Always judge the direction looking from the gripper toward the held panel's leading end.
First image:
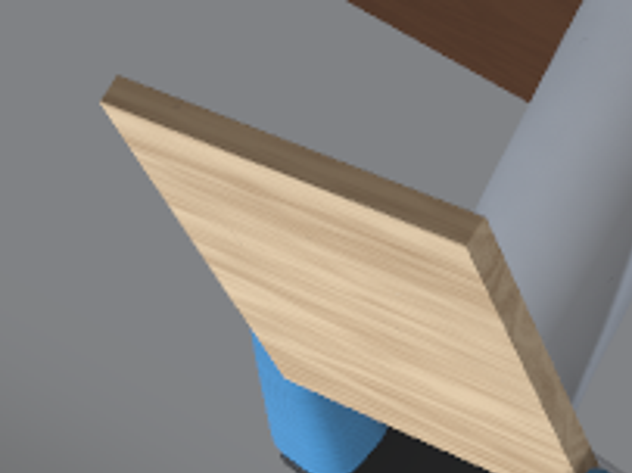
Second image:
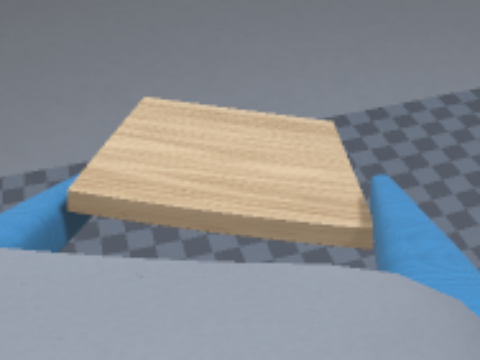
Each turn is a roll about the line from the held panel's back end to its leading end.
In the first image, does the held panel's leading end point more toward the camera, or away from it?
Toward
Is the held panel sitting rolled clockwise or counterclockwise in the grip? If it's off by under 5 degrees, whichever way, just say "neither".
Clockwise
